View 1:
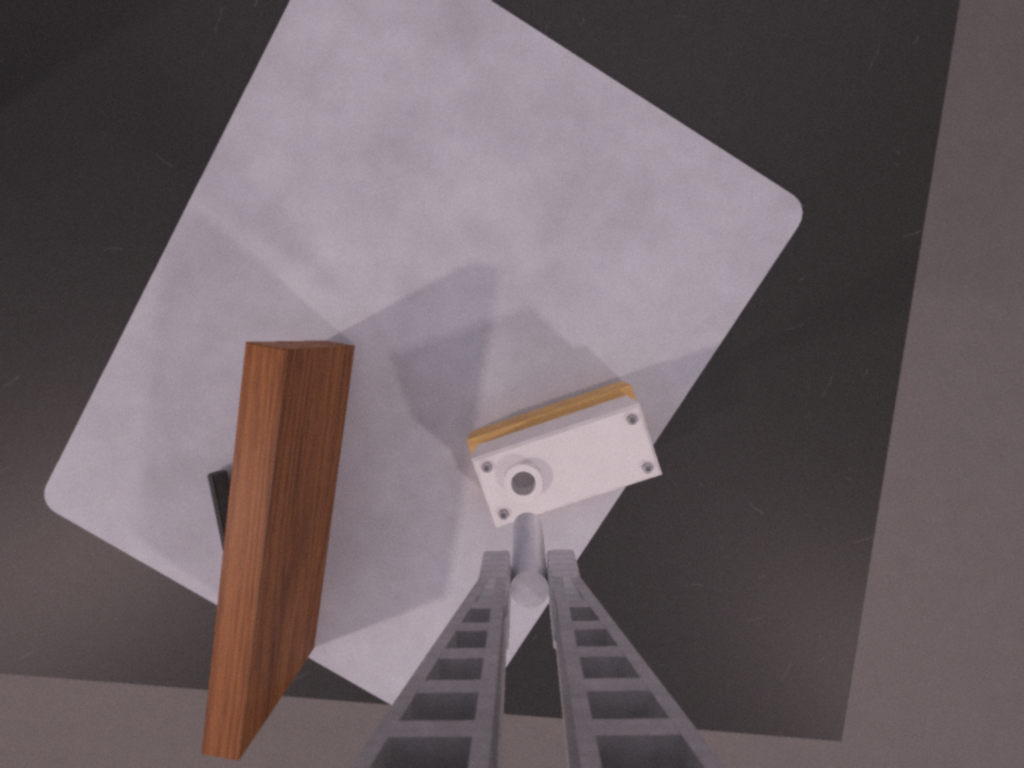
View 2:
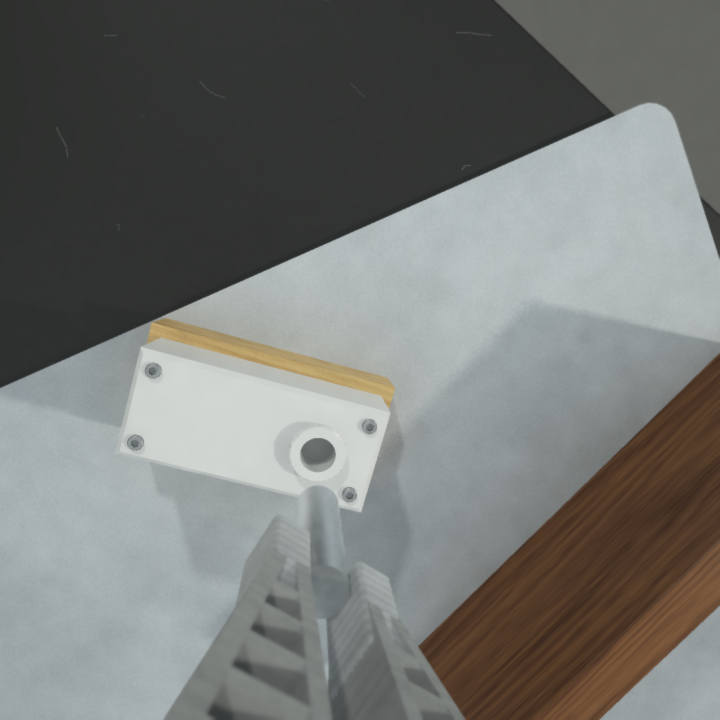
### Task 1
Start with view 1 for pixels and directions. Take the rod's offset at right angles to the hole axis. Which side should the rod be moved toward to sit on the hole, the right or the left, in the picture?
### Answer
left
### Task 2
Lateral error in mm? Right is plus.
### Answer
1.3 mm
